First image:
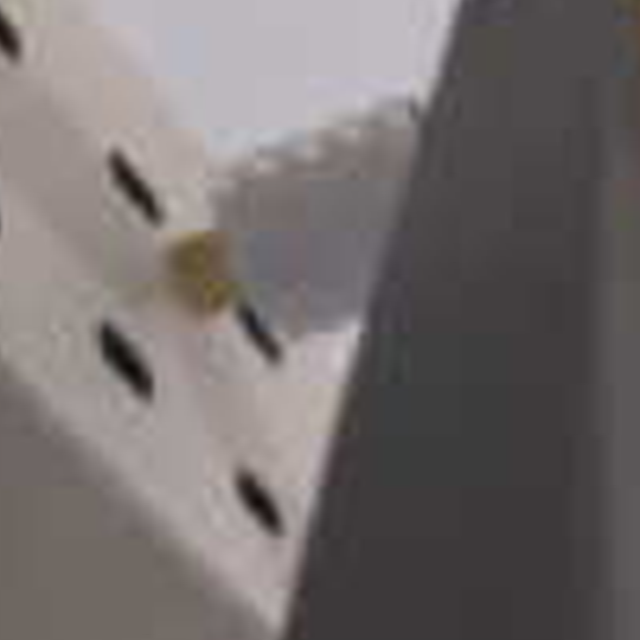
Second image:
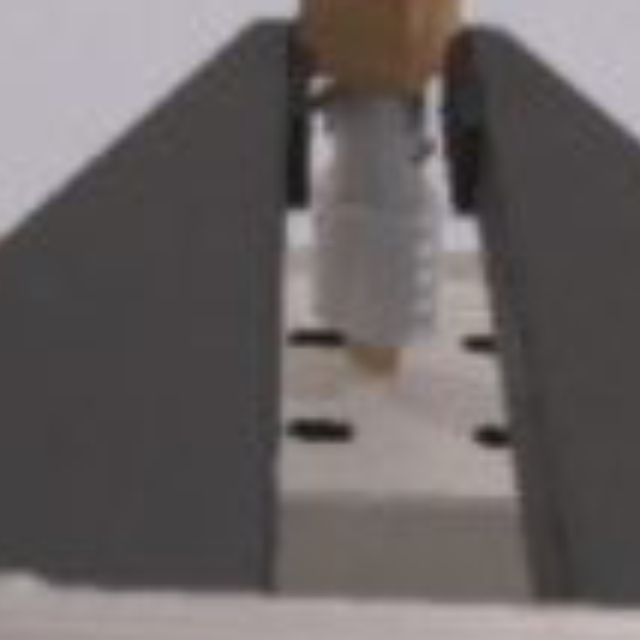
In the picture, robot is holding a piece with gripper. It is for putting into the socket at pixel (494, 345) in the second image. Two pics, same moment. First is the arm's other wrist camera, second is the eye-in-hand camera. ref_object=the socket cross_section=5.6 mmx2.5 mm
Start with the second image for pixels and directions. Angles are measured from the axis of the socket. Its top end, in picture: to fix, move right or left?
right
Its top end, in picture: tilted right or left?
left
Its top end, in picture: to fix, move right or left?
right
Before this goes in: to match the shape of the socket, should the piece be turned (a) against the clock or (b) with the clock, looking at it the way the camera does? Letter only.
a
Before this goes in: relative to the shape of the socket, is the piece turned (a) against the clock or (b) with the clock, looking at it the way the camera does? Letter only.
b
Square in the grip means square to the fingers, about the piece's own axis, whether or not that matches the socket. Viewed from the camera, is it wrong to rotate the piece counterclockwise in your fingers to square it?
No
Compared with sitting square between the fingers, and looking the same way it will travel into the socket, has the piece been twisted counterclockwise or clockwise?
clockwise
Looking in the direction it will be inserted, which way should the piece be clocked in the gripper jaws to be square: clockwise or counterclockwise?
Counterclockwise
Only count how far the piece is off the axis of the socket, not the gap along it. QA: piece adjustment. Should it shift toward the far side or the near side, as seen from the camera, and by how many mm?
Far side, 5.0 mm
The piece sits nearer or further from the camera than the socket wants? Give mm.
Nearer, 5.0 mm.
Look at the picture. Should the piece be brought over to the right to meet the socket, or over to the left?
right
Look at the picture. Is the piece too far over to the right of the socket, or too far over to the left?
left
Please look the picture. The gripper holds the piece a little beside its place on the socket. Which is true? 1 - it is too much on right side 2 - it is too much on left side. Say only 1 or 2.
2
